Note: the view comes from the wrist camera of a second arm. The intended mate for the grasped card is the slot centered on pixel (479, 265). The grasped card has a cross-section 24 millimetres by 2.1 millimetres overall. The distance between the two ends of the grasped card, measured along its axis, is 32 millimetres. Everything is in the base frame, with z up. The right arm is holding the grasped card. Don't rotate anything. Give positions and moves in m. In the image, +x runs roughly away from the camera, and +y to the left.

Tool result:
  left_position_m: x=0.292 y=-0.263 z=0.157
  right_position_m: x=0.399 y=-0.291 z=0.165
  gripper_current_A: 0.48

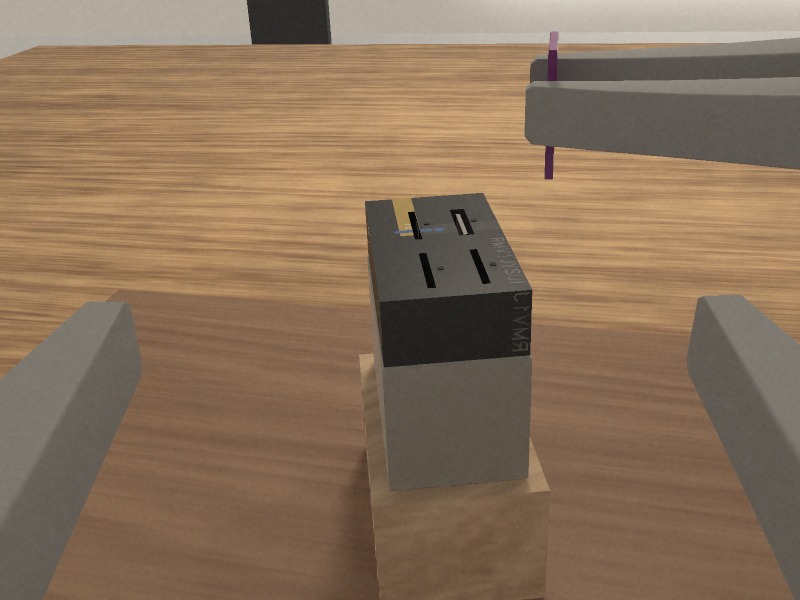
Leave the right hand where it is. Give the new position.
x=0.399 y=-0.291 z=0.165
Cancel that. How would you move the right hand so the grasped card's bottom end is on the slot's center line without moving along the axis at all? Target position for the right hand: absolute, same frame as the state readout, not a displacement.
x=0.411 y=-0.273 z=0.165
